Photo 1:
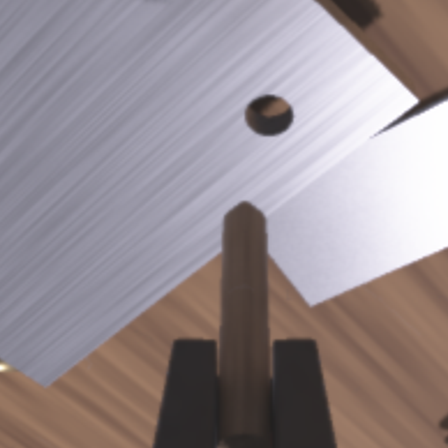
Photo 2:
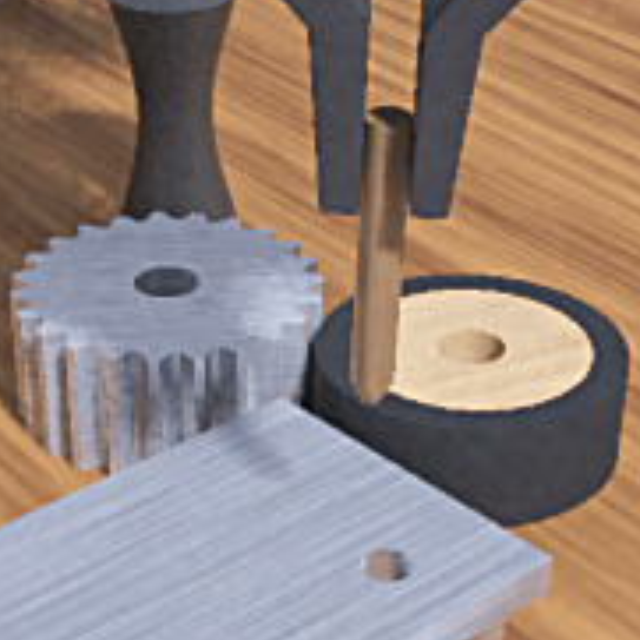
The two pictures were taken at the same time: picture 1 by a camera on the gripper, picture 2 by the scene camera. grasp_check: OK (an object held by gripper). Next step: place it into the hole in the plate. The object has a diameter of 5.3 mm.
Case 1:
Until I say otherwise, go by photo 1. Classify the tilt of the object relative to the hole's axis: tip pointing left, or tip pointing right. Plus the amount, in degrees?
left, 1 degree
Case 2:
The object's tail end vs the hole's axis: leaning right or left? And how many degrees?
right, 1 degree
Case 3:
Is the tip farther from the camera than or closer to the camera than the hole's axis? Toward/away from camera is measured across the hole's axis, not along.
closer
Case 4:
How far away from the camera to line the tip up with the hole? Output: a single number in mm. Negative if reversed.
1.6
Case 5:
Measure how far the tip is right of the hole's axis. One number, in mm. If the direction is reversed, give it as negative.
-2.9
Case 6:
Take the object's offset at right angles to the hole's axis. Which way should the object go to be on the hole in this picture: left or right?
right
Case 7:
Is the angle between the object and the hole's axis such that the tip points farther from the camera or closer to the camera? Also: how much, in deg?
closer, 2 degrees
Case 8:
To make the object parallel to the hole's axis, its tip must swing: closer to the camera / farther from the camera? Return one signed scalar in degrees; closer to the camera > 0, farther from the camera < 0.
-2
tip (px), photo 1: [244, 205]
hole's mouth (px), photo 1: [269, 115]
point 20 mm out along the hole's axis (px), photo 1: [268, 201]
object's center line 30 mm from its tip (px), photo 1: [244, 395]
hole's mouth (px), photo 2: [387, 565]
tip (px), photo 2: [370, 401]
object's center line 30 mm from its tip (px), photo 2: [385, 174]
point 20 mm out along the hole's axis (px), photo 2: [393, 431]
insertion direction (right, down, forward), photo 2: [0.02, 0.82, 0.57]
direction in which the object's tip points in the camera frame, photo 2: [0.00, 0.80, 0.60]
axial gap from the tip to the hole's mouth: 23.2 mm
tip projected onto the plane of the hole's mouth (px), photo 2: [364, 556]
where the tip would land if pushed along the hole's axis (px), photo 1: [248, 106]
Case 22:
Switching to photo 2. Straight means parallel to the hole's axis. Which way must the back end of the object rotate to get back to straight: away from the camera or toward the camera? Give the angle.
Away from the camera, 2°
